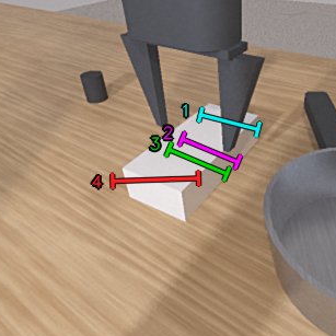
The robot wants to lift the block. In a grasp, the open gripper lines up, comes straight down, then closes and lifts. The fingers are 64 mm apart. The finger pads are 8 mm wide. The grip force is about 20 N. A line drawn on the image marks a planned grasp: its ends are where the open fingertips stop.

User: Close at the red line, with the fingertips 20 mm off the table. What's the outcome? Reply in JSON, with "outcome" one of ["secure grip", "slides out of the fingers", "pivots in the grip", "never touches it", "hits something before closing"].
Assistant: {"outcome": "hits something before closing"}
